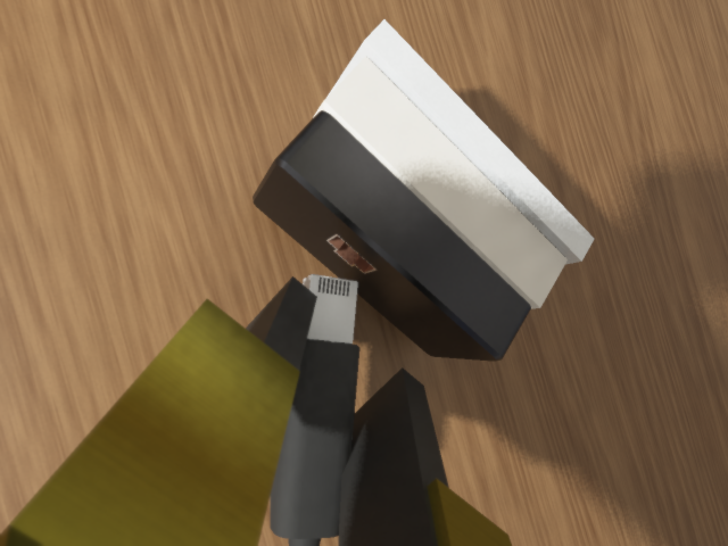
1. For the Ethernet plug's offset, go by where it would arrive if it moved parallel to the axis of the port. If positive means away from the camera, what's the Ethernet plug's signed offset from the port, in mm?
+2 mm
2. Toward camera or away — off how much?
2 mm away from the camera.
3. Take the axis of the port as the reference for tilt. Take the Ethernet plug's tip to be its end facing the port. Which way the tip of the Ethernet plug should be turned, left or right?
It should be turned to the right.
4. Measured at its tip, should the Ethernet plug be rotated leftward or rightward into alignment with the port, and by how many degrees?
Rightward, 31°
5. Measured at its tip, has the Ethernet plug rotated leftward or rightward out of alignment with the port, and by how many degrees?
Leftward, 31°
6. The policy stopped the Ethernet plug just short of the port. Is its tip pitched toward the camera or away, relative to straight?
Its tip is pitched toward the camera.
